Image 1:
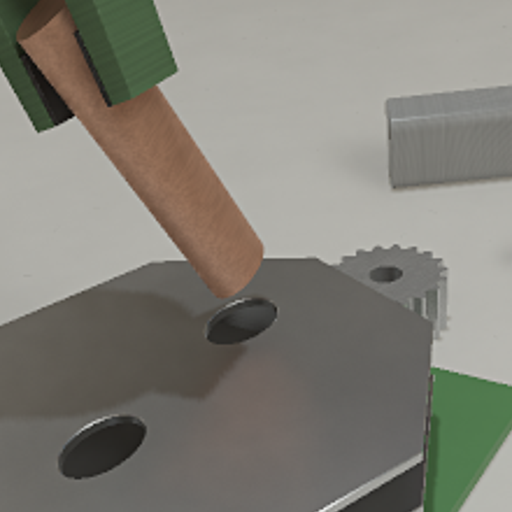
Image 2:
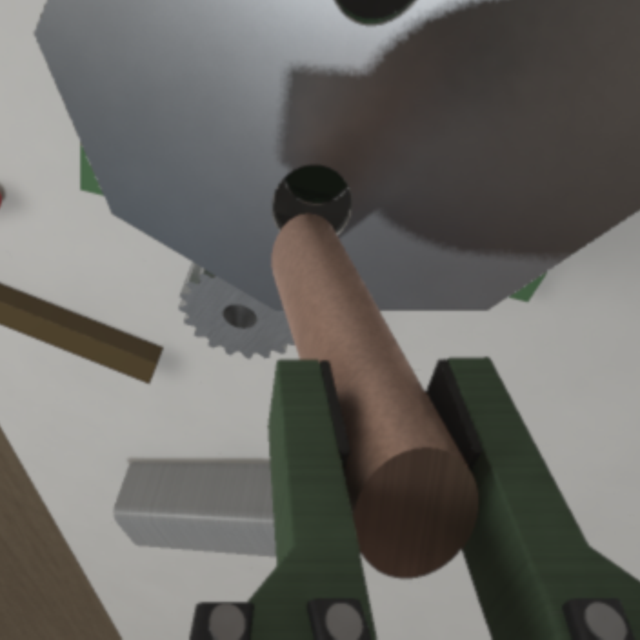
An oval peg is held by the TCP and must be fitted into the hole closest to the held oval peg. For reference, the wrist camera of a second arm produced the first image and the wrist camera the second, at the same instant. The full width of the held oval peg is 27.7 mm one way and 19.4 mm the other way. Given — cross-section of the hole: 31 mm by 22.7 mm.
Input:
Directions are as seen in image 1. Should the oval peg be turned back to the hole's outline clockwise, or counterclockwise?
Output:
clockwise
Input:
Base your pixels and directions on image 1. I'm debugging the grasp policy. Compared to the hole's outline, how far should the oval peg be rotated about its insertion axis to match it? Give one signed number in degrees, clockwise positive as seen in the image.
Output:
9°
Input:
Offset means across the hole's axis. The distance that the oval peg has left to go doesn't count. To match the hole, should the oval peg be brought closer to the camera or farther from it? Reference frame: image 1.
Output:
Closer
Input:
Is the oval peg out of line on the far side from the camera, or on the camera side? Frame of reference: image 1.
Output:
On the far side from the camera, 5.0 mm.
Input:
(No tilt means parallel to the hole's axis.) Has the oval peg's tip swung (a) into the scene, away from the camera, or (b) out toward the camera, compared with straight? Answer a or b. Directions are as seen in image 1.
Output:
a
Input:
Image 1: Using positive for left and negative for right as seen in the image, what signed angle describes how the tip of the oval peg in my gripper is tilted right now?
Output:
-23°
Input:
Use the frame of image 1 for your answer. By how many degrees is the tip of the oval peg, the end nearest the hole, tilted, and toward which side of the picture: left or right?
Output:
23° to the right
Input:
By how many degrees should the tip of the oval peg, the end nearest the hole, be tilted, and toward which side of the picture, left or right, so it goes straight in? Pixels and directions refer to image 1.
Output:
23° to the left
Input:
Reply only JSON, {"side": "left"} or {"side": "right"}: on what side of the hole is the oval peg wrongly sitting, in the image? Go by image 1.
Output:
{"side": "right"}
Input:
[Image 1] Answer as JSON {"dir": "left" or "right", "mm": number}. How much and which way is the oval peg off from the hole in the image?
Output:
{"dir": "right", "mm": 2.1}
